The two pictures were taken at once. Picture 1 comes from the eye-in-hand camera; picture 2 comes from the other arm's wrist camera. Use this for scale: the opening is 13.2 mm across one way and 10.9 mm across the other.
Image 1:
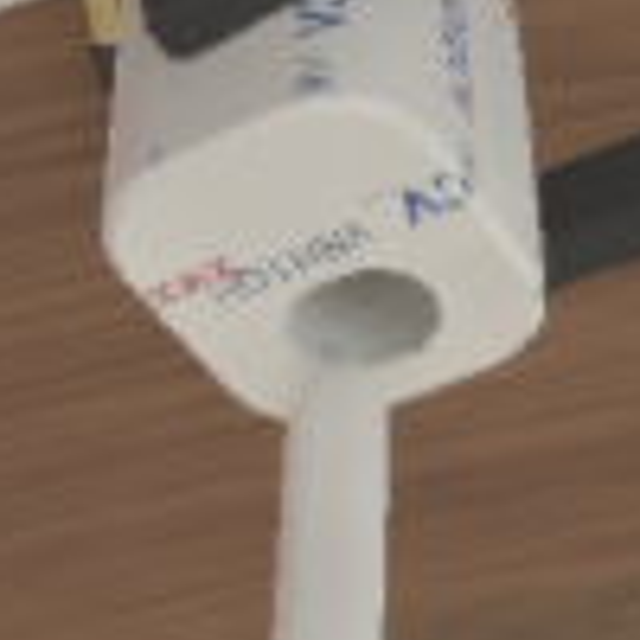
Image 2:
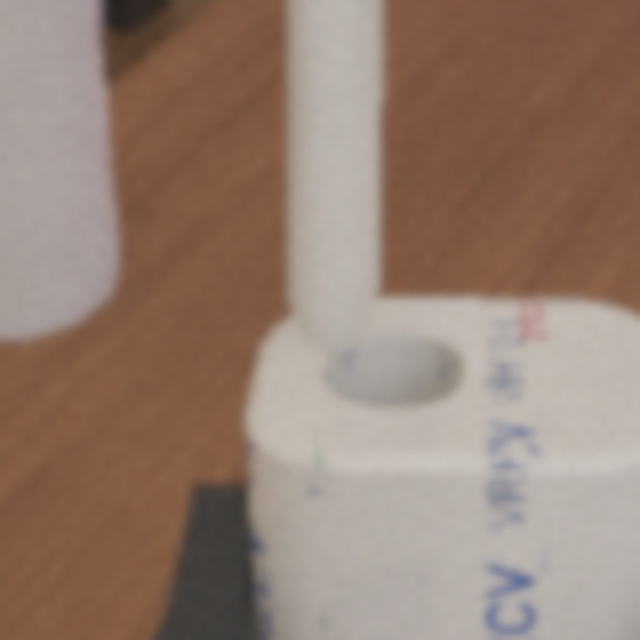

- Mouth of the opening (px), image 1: (362, 321)
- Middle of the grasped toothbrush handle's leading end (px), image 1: (339, 381)
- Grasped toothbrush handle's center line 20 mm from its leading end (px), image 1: (330, 567)
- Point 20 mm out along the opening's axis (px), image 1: (366, 507)
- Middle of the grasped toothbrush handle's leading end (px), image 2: (333, 338)
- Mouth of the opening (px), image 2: (394, 369)
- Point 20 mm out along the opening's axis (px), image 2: (392, 128)
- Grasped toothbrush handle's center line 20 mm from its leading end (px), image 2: (334, 100)
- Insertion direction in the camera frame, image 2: [0.00, 0.88, 0.48]
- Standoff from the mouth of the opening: 0 mm
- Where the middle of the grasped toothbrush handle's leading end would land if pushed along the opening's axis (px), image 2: (333, 341)
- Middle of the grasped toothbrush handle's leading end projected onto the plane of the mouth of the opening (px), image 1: (339, 379)
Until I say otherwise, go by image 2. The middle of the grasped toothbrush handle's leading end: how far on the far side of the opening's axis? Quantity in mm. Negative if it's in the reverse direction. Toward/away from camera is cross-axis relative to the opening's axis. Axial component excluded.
6
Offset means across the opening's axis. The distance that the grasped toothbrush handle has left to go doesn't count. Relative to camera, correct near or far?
Near
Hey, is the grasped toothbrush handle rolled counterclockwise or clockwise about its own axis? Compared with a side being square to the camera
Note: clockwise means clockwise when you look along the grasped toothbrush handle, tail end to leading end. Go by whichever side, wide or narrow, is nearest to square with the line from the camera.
Clockwise
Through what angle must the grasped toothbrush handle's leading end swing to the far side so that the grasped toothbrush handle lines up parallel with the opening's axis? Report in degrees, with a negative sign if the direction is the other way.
2
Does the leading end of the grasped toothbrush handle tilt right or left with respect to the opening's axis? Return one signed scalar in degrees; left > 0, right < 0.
1
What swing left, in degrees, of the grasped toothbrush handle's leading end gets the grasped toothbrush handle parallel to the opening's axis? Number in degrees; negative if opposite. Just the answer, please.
-1
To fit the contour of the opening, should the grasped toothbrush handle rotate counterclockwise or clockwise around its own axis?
Counterclockwise
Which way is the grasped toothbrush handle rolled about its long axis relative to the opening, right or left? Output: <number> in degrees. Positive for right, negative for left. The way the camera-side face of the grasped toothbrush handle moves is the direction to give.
-23
